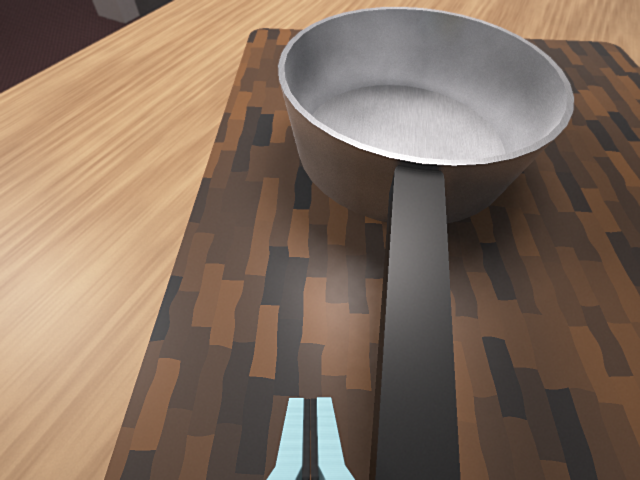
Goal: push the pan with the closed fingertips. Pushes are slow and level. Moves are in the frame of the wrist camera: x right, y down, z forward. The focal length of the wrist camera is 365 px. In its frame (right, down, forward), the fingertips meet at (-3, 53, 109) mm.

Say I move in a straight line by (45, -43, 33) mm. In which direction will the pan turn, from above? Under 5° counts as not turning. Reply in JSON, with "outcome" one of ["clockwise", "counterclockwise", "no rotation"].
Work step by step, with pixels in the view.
The push goes from (310, 419) to (429, 265).
In the view, it goes mostly up.
The center of mass is at (407, 128). Projected to the push's height, it's at (417, 91).
The push's line passes right of the center of mass.
Pushing up, right of the center of mass, turns it counterclockwise.
Answer: {"outcome": "counterclockwise"}
